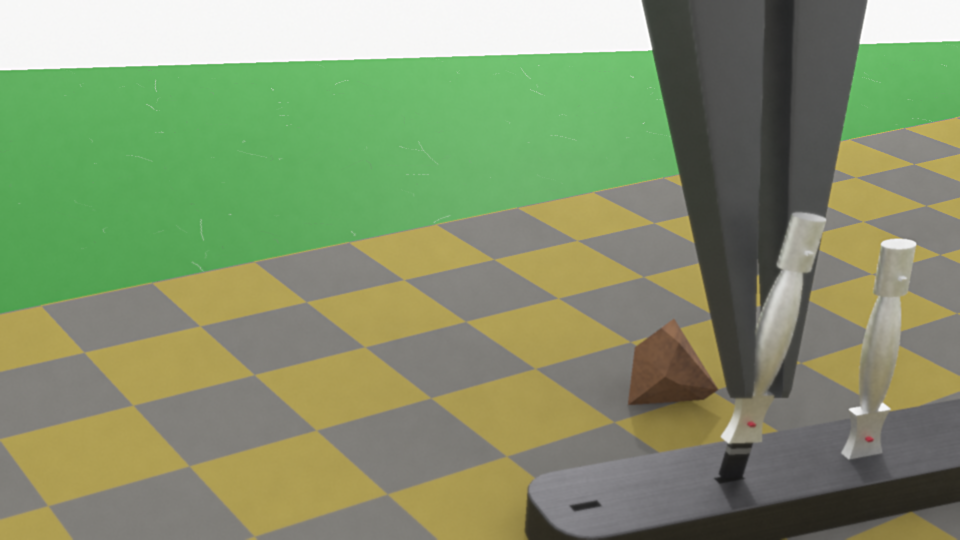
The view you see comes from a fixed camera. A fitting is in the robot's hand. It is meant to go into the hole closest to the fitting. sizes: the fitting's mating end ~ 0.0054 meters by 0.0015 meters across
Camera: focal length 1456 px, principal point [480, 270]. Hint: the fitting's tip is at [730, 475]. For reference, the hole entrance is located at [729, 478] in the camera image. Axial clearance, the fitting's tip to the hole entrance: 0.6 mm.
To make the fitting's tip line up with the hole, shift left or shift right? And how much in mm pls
0 mm

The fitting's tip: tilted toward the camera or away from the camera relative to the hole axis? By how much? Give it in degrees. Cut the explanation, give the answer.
toward, 6°

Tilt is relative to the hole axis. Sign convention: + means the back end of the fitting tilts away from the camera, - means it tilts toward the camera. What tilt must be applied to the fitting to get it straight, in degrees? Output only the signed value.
-6

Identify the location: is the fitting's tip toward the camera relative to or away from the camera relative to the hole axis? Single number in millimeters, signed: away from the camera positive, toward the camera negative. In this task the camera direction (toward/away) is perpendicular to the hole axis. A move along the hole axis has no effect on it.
0

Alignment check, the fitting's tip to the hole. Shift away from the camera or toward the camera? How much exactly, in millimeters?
0 mm

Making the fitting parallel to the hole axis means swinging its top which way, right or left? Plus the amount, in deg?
left, 8°

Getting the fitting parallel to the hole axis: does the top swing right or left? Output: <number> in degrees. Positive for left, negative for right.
8
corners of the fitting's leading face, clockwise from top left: [718, 474], [738, 473], [742, 477], [722, 478]
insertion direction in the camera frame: [-0.05, 0.92, 0.40]
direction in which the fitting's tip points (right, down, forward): [-0.21, 0.92, 0.32]
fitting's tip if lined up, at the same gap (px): [729, 475]
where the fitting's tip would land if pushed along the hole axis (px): [730, 478]
